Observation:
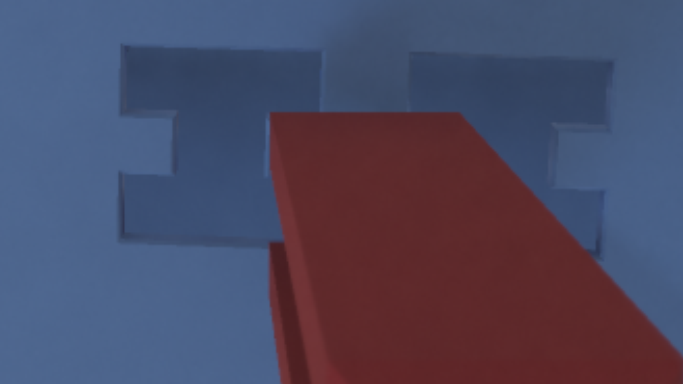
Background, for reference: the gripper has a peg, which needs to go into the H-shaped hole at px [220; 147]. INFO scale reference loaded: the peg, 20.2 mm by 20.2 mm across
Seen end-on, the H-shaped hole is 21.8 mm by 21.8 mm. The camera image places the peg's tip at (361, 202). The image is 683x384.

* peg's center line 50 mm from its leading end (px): (412, 319)
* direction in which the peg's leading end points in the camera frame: [0.00, -0.20, 0.98]
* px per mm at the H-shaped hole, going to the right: 9.0

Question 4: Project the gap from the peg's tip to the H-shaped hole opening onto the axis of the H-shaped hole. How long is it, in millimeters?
Unclear from nearly end-on: probably 0 to 17 mm. A side view would help.
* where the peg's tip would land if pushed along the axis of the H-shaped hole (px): (360, 194)

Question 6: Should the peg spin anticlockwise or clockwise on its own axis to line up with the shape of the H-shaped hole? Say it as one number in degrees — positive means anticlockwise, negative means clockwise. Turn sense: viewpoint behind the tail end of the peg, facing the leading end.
-1

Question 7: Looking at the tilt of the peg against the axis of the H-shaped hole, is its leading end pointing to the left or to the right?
left

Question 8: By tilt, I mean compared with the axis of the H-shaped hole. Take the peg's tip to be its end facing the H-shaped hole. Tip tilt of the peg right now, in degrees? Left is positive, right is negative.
+3°

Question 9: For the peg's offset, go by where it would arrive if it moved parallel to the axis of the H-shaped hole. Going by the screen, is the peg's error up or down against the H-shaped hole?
The error is down on the screen.

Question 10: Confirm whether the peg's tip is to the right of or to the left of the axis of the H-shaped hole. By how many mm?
right, 15.6 mm
